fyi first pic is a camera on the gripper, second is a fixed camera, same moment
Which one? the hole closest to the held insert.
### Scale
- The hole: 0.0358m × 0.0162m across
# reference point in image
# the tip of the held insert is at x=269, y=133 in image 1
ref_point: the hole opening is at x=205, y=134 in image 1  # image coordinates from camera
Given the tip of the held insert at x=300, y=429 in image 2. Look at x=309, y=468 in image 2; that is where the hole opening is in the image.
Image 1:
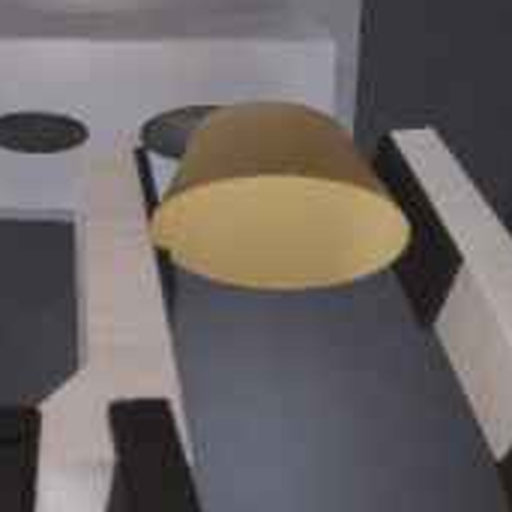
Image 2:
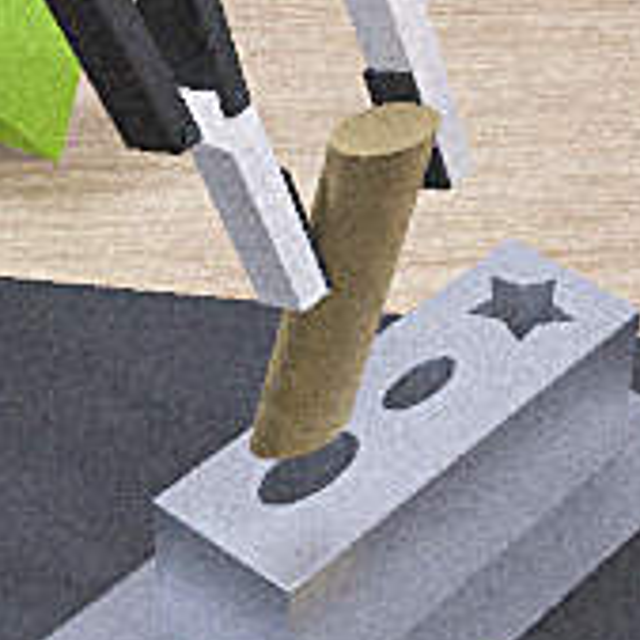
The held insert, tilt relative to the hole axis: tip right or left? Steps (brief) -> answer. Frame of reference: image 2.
Tip at x=300, y=429
50 mm back along its center line: x=346, y=268
If it were straight, that would be at x=302, y=272
The difference has a component of 44.2 px right
At about 4.26 px/mm, that's 44.2 / 4.26 = 10.4 mm
Its back end leans asin(10.4 / 50) = 12° that way, so its tip points left
Answer: left

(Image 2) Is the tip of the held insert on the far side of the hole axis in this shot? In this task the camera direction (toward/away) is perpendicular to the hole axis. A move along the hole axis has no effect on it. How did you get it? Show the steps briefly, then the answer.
Image 2: tip at x=300, y=429, hole at x=309, y=468
Image 1: tip at x=269, y=133, hole at x=205, y=134
Let g be the gap along the axis, d the offset away from image 2's camera, and s the offset to the right in image 2
s ≈ -2.3 mm
In image 2 it looks 9.7 mm out along the axis: 0.72 g + 0.7 d = 9.7
In image 1 it looks 13.5 mm across the axis (right is positive): -0.97 d - 0.24 s = 13.5
Solving: g = 26.4 mm, d = -13.3 mm
Answer: no

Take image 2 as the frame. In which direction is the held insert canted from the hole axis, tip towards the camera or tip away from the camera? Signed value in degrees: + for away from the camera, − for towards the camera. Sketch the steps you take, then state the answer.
If it were straight, the held insert would be seen about 47° from end-on
It's seen about 52° from end-on
Its back end leans 52 - 47 = 5° away from the camera, so its tip points towards the camera
Answer: -5
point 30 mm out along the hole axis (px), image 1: x=222, y=168
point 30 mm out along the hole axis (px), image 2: x=310, y=383
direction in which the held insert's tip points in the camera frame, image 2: [-0.21, 0.75, 0.62]
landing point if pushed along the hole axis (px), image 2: x=300, y=503
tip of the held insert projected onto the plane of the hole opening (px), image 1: x=249, y=107

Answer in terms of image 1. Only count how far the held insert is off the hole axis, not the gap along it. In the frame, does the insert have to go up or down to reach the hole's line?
It has to go down in the frame.

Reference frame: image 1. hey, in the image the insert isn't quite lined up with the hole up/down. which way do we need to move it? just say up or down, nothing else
down

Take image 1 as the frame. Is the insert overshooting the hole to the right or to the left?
right

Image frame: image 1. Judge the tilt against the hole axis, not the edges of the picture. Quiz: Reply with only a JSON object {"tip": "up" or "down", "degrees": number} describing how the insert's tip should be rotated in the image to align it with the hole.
{"tip": "up", "degrees": 6}

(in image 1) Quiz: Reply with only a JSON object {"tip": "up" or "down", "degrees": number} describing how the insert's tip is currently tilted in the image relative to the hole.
{"tip": "down", "degrees": 6}
